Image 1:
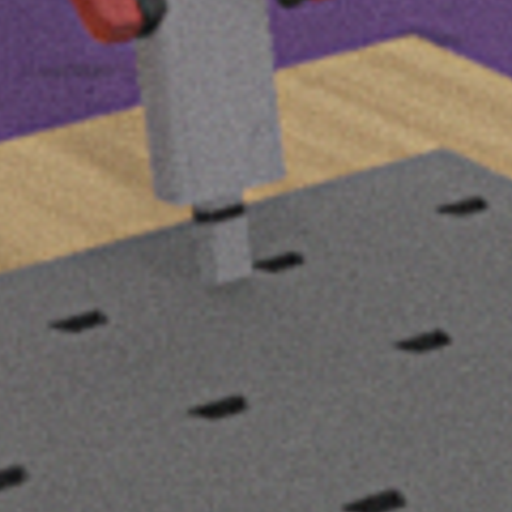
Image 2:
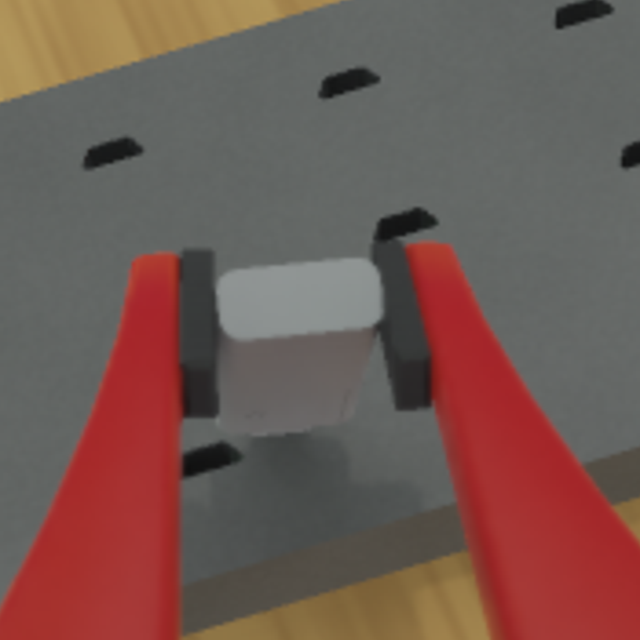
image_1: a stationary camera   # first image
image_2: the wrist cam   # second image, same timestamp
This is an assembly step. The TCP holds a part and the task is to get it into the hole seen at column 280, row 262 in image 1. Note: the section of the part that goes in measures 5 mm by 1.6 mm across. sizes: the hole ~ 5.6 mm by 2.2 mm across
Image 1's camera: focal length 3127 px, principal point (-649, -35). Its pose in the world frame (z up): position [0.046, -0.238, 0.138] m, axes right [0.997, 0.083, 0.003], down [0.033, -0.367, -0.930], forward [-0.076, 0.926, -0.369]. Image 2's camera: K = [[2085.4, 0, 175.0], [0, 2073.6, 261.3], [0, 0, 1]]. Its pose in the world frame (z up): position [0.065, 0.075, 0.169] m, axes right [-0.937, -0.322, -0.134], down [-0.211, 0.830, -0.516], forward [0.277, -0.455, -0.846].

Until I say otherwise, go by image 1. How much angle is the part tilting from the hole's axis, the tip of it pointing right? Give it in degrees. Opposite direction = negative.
12.5

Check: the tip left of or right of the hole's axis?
Left

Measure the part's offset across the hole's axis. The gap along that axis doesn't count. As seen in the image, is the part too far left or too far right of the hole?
Too far left

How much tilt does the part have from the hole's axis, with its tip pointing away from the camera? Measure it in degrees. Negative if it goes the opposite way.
-6.3

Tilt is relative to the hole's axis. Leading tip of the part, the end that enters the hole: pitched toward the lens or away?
Toward the lens

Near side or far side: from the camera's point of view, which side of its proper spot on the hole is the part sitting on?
Near side

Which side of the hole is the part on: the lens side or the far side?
the lens side

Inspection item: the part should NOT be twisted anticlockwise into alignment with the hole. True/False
False

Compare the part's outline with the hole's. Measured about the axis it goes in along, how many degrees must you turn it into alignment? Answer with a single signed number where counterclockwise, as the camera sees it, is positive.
+9.9 degrees

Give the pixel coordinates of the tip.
(230, 277)

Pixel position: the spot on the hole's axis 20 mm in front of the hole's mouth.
(307, 49)

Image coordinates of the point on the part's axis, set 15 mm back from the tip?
(210, 108)

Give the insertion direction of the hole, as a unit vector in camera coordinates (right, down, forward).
[0.00, 0.93, 0.37]

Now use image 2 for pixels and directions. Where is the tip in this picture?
(279, 425)

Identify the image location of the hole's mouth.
(206, 458)

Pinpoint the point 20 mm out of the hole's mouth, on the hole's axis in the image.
(173, 342)

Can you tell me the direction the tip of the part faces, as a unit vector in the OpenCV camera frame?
[0.00, 0.33, 0.94]

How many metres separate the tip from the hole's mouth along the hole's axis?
0.001 m

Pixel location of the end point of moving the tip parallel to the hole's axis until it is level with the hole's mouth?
(279, 428)

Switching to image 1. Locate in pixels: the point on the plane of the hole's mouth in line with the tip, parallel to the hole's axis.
(230, 283)
